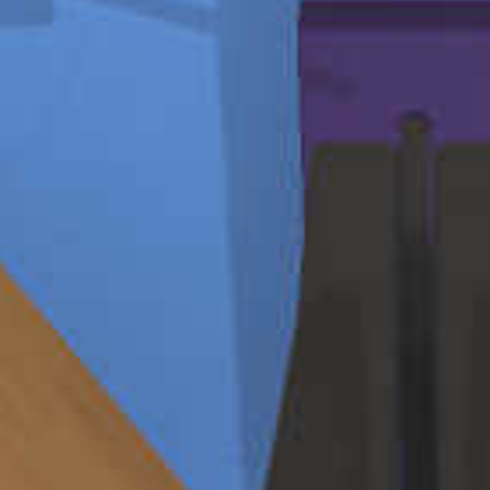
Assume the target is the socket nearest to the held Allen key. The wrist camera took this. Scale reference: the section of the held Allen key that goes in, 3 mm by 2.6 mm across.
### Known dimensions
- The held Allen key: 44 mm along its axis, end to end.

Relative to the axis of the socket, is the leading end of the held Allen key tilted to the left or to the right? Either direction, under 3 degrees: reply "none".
none
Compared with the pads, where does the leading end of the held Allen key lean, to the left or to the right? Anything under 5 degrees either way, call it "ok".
ok
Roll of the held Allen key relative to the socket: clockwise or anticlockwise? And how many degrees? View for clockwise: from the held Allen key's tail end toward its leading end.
Hard to tell from this view: somewhere between 13 degrees clockwise and 19 degrees anticlockwise. I'd look again from closer, or from another side.
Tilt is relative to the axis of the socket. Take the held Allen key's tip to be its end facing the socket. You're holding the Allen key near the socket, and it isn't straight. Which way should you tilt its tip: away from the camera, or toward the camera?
toward
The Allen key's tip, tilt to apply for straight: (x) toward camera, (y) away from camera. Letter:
x
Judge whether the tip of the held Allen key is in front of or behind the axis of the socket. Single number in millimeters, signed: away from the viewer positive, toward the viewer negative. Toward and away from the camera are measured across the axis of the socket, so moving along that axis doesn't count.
-3
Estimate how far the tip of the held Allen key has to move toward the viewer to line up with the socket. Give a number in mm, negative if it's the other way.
-3
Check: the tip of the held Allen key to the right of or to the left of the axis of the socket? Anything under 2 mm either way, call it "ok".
ok
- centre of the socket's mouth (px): [414, 127]
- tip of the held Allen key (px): [414, 129]
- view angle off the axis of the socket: 33 degrees
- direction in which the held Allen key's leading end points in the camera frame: [-0.01, -0.34, 0.94]
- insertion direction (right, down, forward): [0.00, -0.47, 0.88]
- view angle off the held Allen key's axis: 25 degrees
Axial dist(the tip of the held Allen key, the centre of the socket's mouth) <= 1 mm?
no
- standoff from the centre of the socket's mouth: 5 mm
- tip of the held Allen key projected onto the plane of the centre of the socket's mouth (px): [414, 101]
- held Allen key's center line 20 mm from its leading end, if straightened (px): [414, 251]
